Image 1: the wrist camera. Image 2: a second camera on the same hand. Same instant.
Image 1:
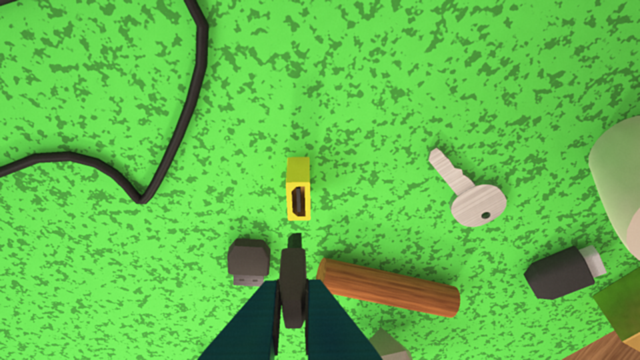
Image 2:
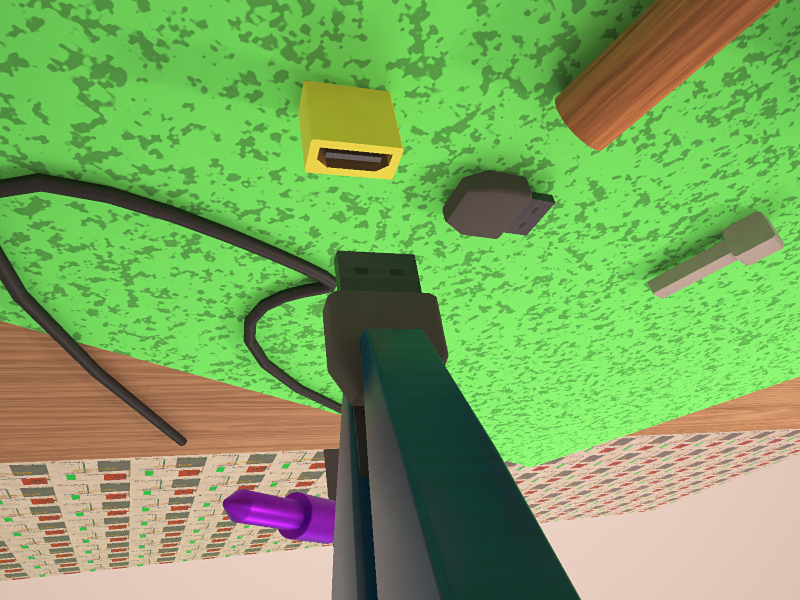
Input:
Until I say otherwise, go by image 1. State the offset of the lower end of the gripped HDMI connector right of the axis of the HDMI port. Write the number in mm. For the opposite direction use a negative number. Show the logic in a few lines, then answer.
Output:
Tip at (295, 248), HDMI port at (298, 202)
Gap along the axis ≈ 23.2 mm
Pushed straight in, it lands at (296, 203)
Its miss has a component of 1.9 px left
Scale that way ≈ 2.69 px/mm
Offset = 1.9 / 2.69 = 0.7 mm
So: -0.7
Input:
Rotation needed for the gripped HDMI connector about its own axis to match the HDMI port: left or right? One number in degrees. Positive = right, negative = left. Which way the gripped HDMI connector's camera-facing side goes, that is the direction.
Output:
1
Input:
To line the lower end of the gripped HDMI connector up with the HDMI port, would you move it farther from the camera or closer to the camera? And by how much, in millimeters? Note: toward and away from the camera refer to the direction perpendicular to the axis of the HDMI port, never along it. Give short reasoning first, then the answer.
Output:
Image 1: tip at (295, 248), HDMI port at (298, 202)
Image 2: tip at (373, 259), HDMI port at (354, 160)
Let g be the gap along the axis, d the offset away from image 1's camera, and s the offset to the right in image 1
s ≈ -0.7 mm
In image 1 it looks 15.2 mm out along the axis: 0.63 g + 0.77 d = 15.2
In image 2 it looks 0.4 mm across the axis (right is positive): 0.92 d + 0.38 s = 0.4
Solving: g = 23.2 mm, d = 0.7 mm
So: closer, 0.7 mm
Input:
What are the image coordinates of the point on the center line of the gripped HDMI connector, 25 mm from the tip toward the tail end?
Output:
(292, 310)
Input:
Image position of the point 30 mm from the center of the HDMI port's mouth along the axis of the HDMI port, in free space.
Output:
(297, 262)
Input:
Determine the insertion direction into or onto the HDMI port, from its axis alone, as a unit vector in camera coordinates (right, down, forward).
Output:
[-0.03, -0.59, 0.81]
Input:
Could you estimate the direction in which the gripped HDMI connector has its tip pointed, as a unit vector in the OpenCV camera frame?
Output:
[-0.02, -0.58, 0.82]
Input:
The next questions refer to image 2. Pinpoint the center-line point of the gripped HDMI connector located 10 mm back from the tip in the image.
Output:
(380, 307)
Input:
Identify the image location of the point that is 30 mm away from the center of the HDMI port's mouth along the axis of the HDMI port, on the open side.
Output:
(376, 288)
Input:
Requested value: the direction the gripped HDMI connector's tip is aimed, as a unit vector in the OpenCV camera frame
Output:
[-0.14, -0.85, 0.51]
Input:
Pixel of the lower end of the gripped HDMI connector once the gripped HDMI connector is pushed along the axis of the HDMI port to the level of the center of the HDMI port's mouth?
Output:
(356, 163)
